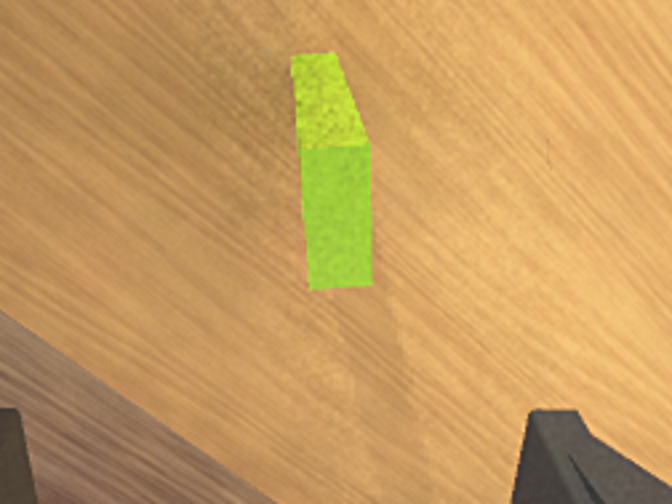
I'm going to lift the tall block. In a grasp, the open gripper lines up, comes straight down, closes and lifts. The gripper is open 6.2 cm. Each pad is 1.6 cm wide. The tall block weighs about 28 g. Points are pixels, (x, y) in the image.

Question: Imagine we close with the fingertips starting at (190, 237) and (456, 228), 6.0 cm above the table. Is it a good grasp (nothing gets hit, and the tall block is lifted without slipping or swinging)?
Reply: Yes.
